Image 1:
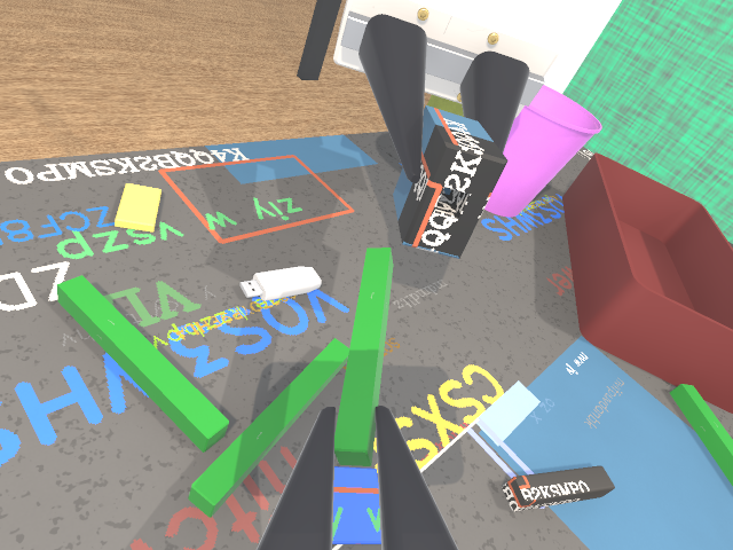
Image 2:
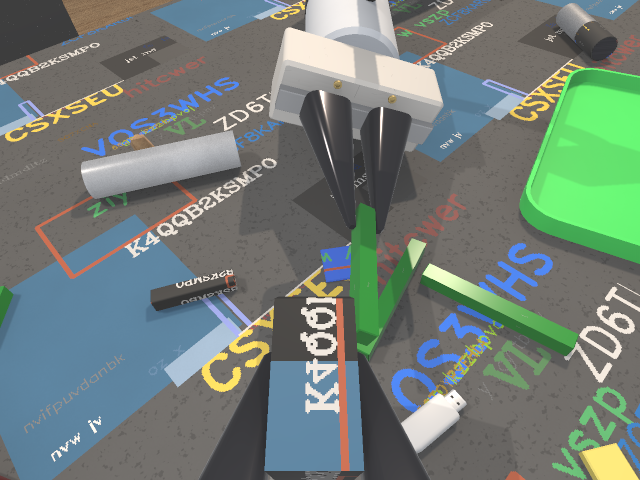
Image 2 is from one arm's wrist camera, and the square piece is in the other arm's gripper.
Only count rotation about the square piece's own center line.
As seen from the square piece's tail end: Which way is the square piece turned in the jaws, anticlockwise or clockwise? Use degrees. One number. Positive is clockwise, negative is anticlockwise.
-9
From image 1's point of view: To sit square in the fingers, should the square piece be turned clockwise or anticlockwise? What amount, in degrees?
Clockwise, 9 degrees
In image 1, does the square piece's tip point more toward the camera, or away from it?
Away
